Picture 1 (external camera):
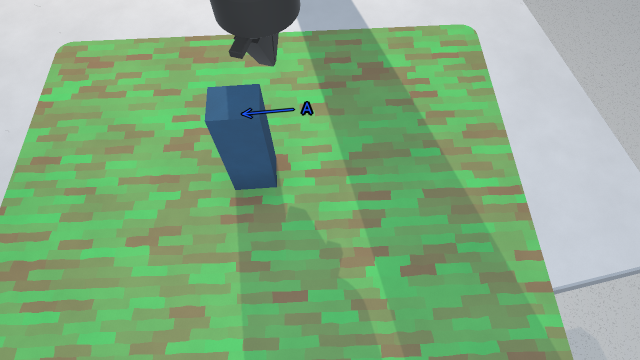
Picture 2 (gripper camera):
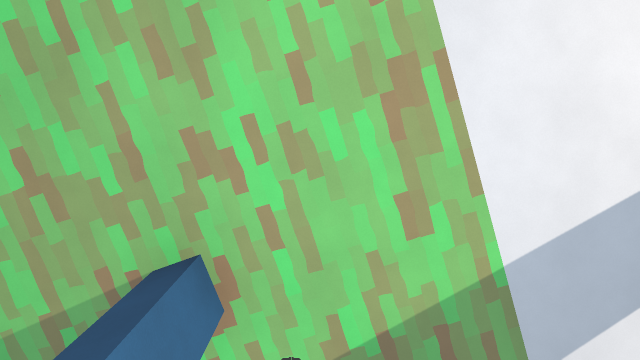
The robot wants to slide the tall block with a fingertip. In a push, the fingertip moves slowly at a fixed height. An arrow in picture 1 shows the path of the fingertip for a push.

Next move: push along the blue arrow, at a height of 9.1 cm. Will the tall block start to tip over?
Yes.
